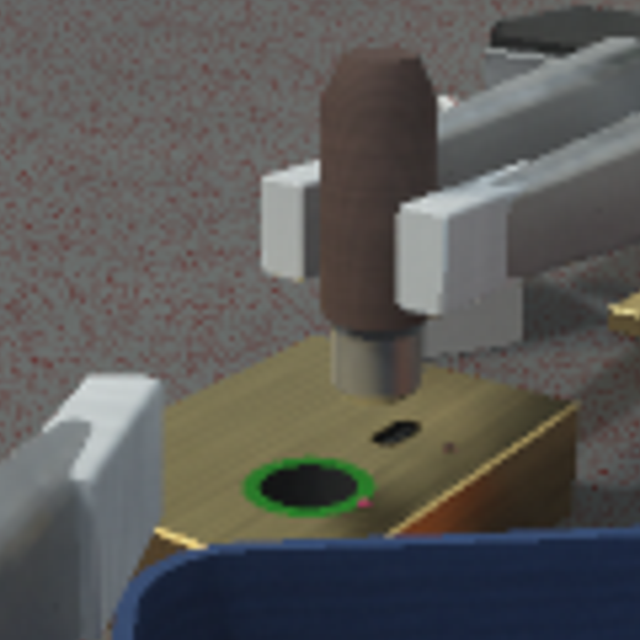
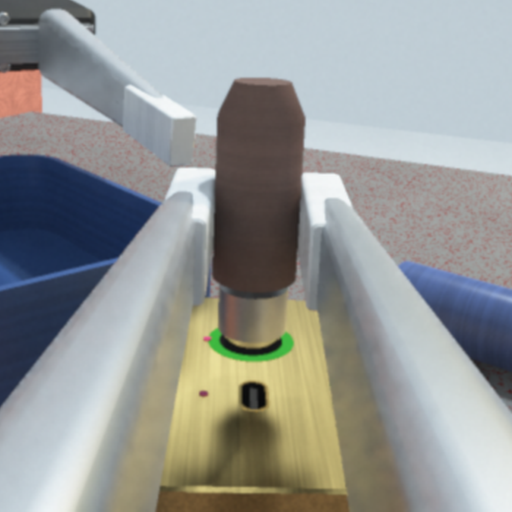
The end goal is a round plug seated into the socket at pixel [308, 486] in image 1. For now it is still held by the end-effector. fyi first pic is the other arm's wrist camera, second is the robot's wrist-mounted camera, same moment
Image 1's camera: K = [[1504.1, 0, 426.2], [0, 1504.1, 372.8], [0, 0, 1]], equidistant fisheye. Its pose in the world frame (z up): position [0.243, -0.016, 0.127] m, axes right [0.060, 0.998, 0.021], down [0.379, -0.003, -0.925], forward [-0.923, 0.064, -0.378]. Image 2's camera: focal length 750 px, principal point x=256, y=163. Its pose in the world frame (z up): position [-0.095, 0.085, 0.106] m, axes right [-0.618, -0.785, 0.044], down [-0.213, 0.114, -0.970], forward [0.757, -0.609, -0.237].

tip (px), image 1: x=376, y=393
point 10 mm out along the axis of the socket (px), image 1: x=308, y=427
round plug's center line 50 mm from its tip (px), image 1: x=380, y=86
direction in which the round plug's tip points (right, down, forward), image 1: [-0.02, 0.93, 0.38]
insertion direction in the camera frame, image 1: [-0.02, 0.93, 0.38]
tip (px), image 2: x=251, y=336
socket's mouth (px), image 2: x=250, y=340
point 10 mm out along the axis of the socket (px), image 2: x=252, y=302
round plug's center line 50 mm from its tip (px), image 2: x=261, y=106
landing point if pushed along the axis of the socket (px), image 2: x=249, y=377
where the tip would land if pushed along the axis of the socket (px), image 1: x=376, y=448

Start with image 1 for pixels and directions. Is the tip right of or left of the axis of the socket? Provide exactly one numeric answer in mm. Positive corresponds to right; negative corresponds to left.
10.8

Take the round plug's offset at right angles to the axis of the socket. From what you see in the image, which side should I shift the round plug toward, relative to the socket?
The left

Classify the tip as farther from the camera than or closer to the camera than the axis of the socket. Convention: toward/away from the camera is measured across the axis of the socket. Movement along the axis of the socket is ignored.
farther

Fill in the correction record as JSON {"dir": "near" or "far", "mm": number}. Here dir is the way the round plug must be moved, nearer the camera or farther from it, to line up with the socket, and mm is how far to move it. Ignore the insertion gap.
{"dir": "near", "mm": 13.7}

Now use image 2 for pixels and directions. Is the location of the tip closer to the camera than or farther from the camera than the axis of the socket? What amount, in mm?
closer, 17.4 mm
